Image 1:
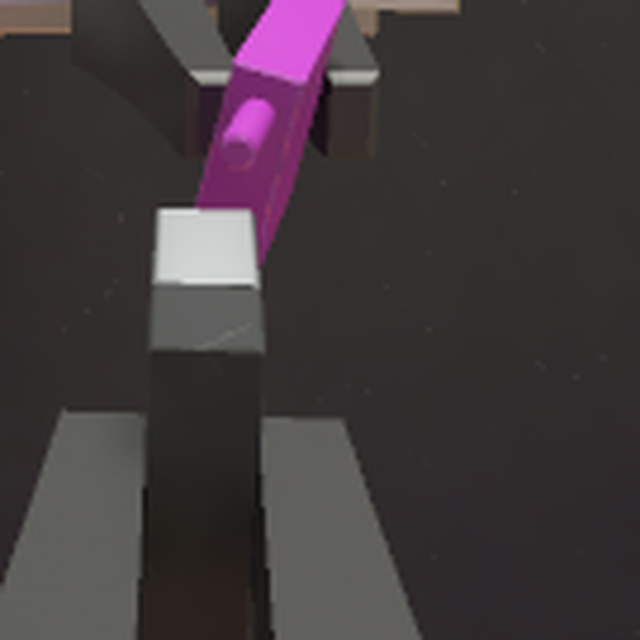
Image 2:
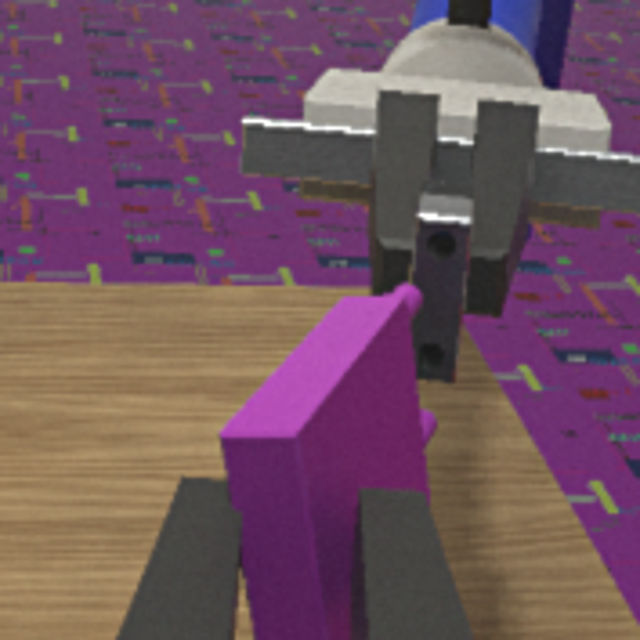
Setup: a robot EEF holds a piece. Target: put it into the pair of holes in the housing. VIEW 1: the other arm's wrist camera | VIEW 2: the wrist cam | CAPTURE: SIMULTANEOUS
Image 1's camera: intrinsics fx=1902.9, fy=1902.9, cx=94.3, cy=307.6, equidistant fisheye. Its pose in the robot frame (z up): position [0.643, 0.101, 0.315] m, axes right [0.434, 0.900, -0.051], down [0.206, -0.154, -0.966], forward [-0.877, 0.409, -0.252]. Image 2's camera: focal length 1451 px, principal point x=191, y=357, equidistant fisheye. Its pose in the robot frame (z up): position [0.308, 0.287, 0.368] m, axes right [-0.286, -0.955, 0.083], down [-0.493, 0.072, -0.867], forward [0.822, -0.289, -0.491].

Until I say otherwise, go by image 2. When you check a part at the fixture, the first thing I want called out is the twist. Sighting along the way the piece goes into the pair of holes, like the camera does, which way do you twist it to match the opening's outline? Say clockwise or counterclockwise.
clockwise
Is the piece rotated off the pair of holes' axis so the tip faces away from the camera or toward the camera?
toward
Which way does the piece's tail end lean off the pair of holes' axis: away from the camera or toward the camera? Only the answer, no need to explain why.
away
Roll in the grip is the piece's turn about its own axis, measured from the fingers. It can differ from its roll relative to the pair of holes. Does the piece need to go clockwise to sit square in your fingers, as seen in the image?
Yes
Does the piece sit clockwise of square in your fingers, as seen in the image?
No
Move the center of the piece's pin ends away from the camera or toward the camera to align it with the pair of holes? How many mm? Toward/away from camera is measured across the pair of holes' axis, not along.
toward, 0.7 mm
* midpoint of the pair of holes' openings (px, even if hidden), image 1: x=199, y=346
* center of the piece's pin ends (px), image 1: x=214, y=232
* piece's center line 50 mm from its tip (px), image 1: x=276, y=113
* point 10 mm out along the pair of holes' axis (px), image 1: x=199, y=301
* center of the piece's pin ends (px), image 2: x=416, y=360
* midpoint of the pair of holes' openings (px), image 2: x=436, y=301
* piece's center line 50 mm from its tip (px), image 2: x=312, y=512
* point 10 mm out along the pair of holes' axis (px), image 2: x=434, y=318
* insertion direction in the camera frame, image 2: [0.19, -0.31, 0.93]
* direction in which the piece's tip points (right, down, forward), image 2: [0.37, -0.34, 0.87]
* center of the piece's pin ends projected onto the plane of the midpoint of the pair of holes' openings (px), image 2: x=425, y=304
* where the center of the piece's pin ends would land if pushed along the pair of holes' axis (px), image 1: x=218, y=352
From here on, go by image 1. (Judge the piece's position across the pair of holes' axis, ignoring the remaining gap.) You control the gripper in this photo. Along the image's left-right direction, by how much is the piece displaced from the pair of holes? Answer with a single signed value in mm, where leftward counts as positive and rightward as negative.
-1.7 mm
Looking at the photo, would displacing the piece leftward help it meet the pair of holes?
Yes
